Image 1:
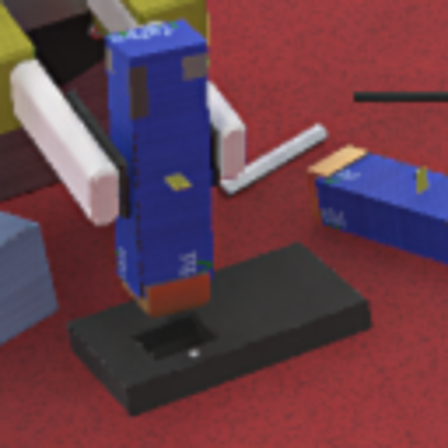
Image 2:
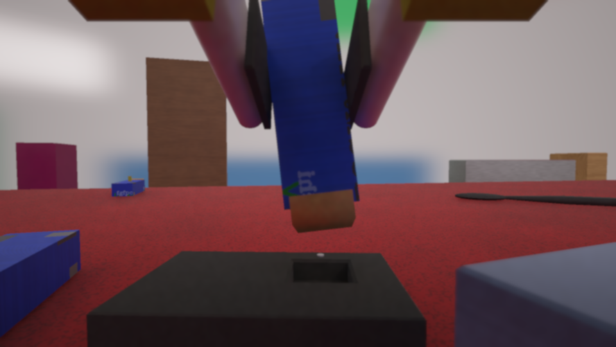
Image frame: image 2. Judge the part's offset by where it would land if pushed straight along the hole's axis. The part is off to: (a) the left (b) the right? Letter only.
b

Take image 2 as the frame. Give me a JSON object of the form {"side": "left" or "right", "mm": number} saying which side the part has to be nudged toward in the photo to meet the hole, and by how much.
{"side": "left", "mm": 0.8}

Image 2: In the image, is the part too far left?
No

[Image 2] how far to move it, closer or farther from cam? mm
closer, 1.6 mm

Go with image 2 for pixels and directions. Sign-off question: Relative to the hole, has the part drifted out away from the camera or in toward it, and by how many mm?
Out away from the camera, 1.6 mm

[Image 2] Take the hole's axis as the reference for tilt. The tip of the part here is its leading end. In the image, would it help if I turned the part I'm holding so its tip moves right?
No

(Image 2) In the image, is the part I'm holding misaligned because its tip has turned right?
Yes

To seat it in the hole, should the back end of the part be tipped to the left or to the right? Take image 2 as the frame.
right

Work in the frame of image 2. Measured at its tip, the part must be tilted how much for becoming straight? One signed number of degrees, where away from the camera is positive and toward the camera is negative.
+5°

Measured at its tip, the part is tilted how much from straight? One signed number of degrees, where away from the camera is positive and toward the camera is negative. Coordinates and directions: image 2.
-5°
